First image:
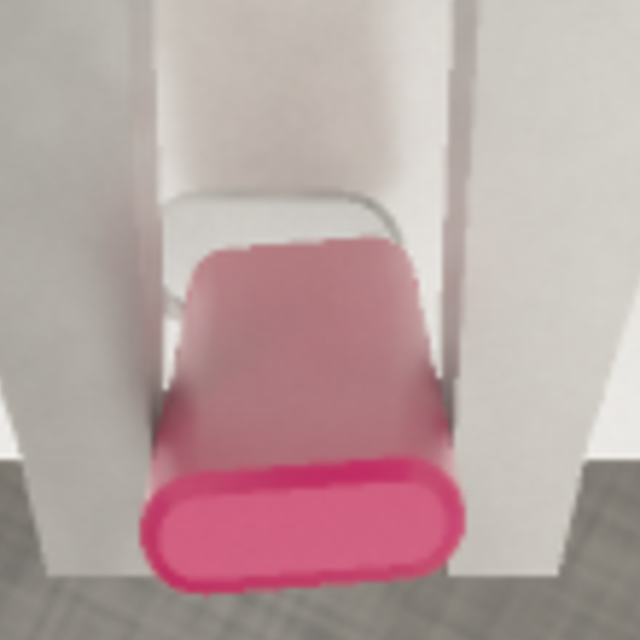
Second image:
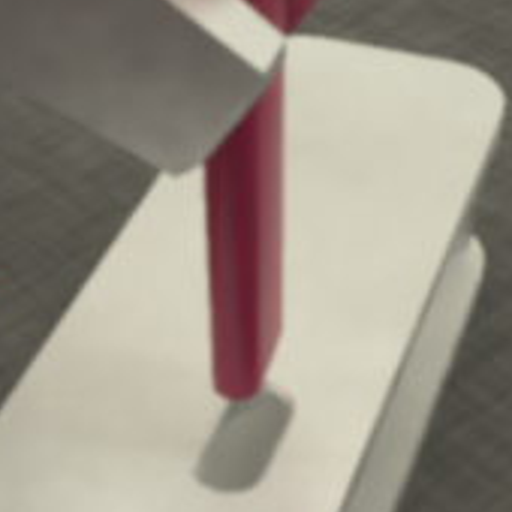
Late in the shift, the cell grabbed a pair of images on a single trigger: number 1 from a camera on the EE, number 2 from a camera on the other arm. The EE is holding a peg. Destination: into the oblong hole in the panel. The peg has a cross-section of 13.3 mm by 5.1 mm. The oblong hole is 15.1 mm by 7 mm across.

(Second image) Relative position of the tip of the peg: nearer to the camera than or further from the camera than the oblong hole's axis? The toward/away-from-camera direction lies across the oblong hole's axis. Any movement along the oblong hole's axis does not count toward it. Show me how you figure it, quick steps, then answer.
Tip at (248, 360), oblong hole at (243, 434)
Gap along the axis ≈ 9.4 mm
Pushed straight in, it lands at (249, 421)
Its miss has a component of 12.9 px further from the camera
Scale that way ≈ 7.03 px/mm
Offset = 12.9 / 7.03 = 1.8 mm
So: further
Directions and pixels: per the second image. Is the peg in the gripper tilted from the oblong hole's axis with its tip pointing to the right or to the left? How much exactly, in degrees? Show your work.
Tip at (248, 360)
30 mm back along its center line: (244, 125)
If it were straight, that would be at (244, 125)
The difference has a component of 0.0 px to the left
At about 11.18 px/mm, that's 0.0 / 11.18 = 0.0 mm
Its rear end leans asin(0.0 / 30) = 0° that way
So: 0 degrees
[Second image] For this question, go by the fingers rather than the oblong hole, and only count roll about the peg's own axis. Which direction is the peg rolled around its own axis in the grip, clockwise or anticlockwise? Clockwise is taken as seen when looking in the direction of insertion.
anticlockwise
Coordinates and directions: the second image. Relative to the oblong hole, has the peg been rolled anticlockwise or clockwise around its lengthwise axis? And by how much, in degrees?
anticlockwise, 5 degrees
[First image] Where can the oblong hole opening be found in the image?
(270, 259)
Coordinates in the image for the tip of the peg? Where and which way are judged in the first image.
(302, 283)
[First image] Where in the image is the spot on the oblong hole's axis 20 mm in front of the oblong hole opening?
(267, 316)
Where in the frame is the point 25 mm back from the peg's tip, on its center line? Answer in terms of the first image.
(302, 363)
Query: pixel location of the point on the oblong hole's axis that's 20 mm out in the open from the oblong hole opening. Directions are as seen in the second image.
(240, 298)
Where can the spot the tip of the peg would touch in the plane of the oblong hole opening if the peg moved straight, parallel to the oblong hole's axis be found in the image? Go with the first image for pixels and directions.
(302, 258)
